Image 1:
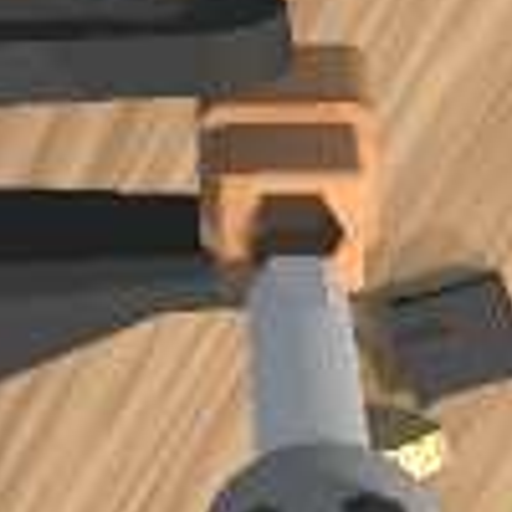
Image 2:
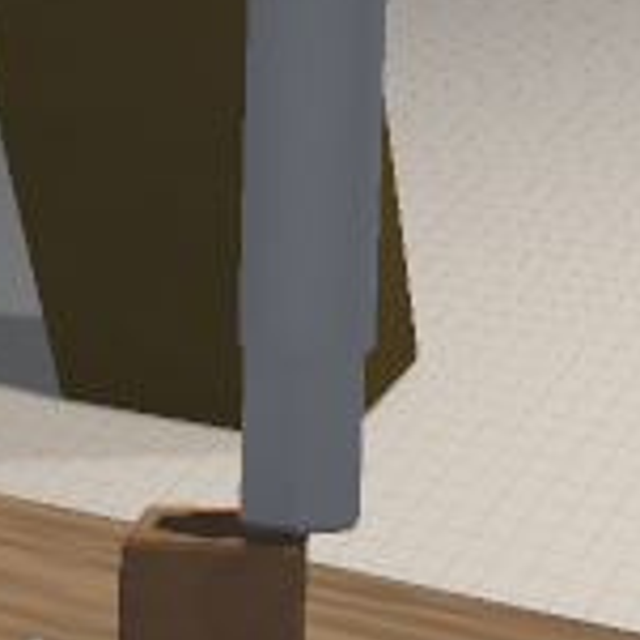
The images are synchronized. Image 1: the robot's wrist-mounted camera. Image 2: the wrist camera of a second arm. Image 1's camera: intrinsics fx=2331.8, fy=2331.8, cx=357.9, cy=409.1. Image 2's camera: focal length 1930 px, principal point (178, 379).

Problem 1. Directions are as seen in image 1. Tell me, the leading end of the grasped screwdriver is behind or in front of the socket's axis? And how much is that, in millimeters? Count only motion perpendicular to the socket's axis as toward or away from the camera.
4.6 mm behind
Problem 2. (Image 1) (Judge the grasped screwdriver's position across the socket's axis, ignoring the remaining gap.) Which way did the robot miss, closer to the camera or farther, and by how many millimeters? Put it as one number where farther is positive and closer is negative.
+4.6 mm
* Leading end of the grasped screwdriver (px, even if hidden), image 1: (296, 292)
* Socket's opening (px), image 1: (291, 235)
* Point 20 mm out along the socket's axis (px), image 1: (299, 360)
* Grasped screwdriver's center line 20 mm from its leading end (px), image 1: (309, 420)
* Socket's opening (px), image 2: (218, 524)
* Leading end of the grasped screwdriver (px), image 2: (300, 524)
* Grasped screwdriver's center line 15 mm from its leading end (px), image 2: (309, 253)
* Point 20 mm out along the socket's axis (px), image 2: (229, 163)
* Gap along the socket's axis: 0.2 mm
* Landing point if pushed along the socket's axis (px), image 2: (300, 527)
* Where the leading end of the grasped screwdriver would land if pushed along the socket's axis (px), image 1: (296, 291)
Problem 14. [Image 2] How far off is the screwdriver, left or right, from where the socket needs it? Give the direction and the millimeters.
4.6 mm right
